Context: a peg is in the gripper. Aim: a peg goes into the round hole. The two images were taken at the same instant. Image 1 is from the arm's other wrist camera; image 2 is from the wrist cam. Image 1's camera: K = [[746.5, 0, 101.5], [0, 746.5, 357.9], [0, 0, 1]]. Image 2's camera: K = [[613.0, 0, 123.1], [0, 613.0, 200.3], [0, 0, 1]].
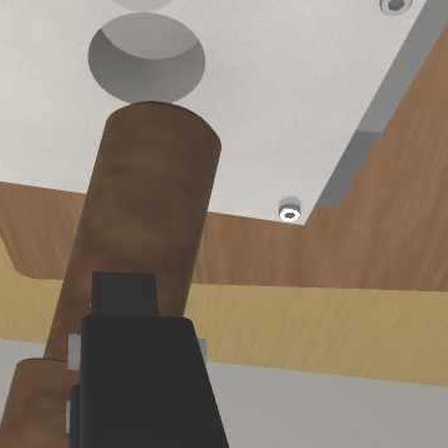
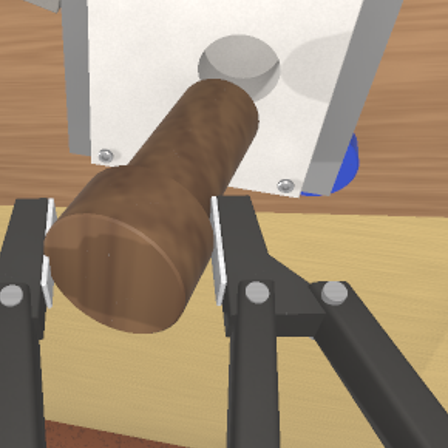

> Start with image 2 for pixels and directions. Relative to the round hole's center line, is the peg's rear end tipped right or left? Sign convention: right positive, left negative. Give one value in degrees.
-12.8
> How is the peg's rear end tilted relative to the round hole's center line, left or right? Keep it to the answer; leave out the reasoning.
Left
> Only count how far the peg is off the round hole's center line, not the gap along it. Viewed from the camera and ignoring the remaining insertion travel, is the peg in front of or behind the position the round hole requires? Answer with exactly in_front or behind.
behind
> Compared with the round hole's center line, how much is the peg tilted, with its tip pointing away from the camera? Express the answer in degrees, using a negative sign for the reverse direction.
6.2
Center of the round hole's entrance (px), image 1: (146, 62)
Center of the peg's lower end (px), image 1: (164, 130)
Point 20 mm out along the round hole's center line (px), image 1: (136, 139)
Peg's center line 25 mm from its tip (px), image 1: (136, 246)
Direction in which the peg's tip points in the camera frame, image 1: [0.24, -0.95, 0.22]
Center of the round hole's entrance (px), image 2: (238, 71)
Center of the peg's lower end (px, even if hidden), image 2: (220, 113)
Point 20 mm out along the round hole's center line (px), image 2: (231, 112)
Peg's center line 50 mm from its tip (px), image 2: (150, 218)
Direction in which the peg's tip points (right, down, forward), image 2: [0.42, -0.57, 0.70]
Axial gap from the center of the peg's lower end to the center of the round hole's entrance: 0.014 m
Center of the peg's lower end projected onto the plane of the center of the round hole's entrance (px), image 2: (225, 85)
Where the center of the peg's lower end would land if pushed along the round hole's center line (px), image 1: (170, 77)
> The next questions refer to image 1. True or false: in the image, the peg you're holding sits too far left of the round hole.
False
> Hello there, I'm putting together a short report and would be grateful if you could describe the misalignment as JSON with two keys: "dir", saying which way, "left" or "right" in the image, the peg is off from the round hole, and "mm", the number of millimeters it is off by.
{"dir": "right", "mm": 5}
